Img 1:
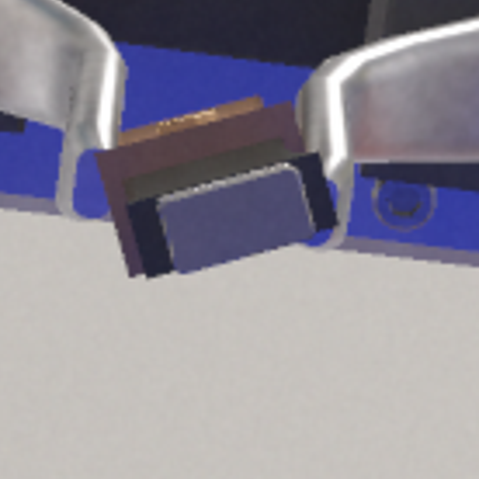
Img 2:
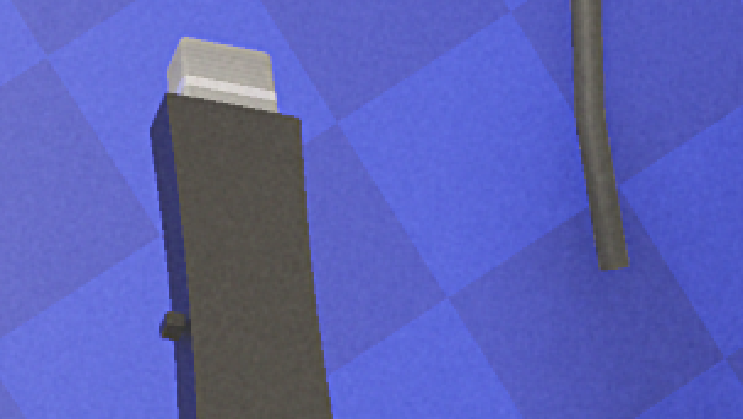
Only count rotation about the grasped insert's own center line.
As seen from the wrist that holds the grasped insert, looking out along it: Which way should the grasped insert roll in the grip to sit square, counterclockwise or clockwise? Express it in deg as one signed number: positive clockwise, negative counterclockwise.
-23
